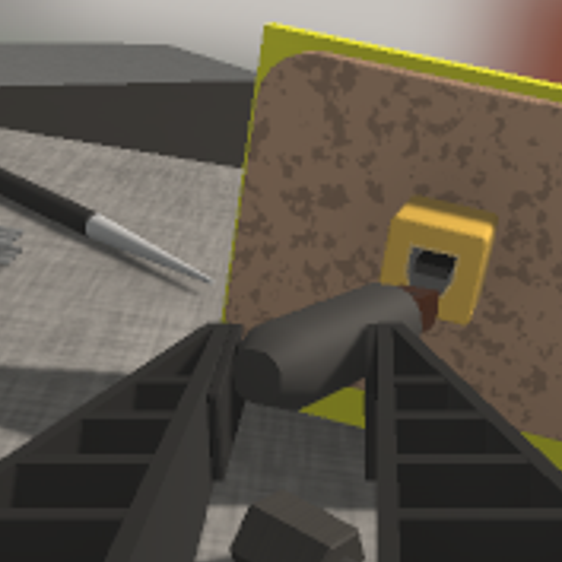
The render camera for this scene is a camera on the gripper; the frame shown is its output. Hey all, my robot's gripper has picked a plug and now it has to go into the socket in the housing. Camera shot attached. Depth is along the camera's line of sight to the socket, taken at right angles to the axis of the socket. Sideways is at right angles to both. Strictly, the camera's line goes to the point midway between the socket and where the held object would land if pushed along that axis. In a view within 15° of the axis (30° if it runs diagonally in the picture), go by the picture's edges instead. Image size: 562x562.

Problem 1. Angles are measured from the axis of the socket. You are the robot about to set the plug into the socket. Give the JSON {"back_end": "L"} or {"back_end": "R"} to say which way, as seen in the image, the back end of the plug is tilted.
{"back_end": "L"}
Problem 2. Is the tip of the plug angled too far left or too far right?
Too far right
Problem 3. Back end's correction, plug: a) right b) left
a
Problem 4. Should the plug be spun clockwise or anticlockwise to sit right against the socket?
clockwise
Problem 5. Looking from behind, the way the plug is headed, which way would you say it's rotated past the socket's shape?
Counterclockwise.
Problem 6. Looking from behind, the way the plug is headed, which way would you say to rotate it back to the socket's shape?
Clockwise.
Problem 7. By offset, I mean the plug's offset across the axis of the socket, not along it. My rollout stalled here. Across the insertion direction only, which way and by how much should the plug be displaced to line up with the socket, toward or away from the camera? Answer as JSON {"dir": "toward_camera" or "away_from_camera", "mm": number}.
{"dir": "toward_camera", "mm": 4.1}
